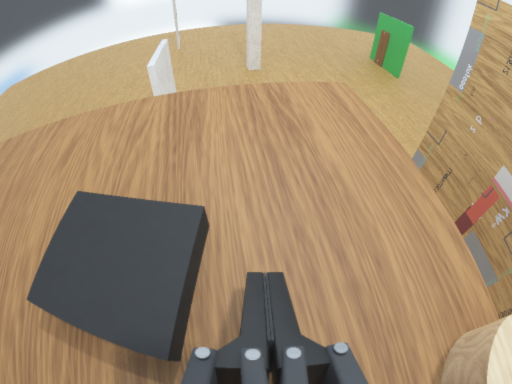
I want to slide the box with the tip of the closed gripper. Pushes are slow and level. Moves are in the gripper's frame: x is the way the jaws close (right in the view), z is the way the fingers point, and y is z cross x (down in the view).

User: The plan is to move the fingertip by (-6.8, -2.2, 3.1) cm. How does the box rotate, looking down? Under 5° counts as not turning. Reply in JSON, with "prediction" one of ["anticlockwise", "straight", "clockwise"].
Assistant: {"prediction": "anticlockwise"}

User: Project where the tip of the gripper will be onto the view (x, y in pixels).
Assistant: (151, 222)

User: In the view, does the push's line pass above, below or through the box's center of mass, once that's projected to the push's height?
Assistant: Above it

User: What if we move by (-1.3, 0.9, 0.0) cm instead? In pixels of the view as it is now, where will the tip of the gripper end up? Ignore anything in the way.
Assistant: (238, 302)

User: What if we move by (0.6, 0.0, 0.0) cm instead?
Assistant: (275, 289)

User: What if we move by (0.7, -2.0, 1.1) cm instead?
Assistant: (279, 244)
